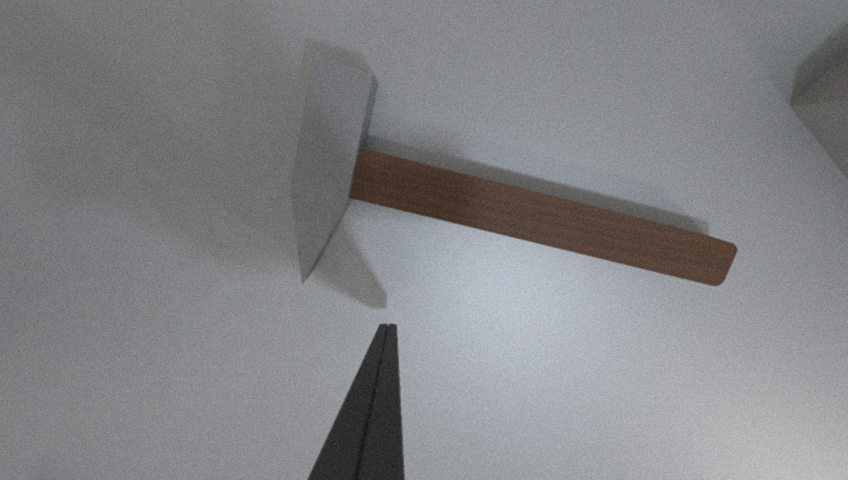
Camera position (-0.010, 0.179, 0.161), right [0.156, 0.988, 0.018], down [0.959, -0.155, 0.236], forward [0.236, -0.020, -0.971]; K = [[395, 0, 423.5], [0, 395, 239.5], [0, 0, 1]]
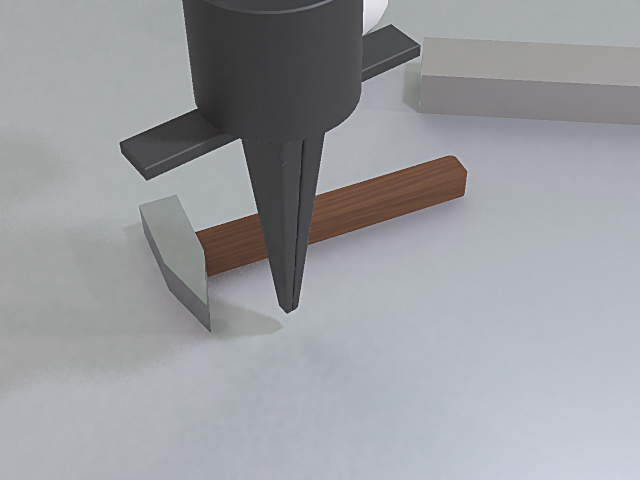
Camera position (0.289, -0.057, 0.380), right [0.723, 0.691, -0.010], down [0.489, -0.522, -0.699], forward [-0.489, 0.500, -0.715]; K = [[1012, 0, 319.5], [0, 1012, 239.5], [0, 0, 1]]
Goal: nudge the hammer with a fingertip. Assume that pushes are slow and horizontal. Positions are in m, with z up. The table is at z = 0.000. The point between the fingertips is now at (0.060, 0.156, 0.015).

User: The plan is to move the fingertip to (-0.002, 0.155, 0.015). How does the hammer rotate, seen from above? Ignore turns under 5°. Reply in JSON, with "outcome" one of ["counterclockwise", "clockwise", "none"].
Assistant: {"outcome": "none"}

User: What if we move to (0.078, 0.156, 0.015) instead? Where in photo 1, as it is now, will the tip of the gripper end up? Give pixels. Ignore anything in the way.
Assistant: (396, 368)

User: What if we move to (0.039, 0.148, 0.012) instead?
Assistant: (359, 281)
